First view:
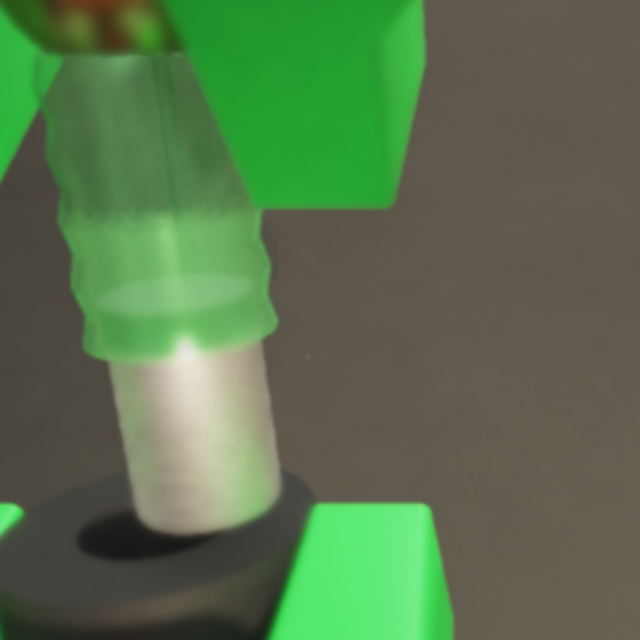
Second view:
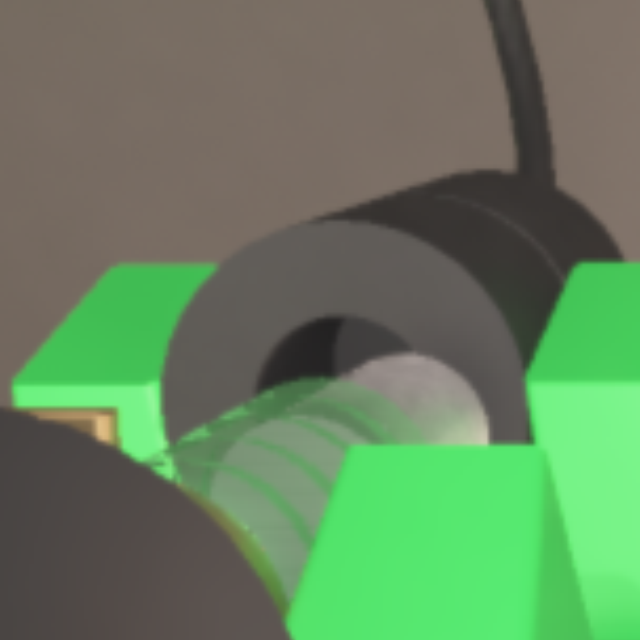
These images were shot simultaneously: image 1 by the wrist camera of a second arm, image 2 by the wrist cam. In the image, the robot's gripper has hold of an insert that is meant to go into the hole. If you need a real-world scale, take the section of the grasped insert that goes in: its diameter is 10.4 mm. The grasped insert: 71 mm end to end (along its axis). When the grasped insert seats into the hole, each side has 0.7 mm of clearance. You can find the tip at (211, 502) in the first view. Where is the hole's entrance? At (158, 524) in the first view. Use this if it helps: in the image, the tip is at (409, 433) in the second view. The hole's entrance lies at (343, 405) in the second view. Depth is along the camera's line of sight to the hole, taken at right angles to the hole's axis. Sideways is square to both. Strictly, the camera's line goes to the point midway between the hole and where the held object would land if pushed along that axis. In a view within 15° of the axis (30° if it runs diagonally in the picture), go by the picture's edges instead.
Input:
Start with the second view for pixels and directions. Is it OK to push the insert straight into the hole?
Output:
Not yet. Shift the insert 5 mm left and 1 mm toward the top of the picture. Then slide it straight in.
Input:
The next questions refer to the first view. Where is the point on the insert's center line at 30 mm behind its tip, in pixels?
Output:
(147, 114)
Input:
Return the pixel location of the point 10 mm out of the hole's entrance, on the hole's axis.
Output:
(139, 408)
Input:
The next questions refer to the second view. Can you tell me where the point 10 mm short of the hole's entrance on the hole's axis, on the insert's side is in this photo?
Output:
(283, 441)
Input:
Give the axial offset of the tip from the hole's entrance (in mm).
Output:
3 mm
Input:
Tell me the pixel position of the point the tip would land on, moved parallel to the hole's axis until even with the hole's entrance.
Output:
(422, 423)
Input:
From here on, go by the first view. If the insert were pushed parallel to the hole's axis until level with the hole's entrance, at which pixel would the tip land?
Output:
(215, 531)
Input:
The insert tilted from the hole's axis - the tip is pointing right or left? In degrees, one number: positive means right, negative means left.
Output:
1
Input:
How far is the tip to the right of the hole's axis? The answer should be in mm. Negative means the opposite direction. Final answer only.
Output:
4
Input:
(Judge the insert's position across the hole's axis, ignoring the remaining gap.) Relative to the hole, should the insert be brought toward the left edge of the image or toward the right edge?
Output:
It should be brought toward the left edge.
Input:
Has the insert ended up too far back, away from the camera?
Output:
No
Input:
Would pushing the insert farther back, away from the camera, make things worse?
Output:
No
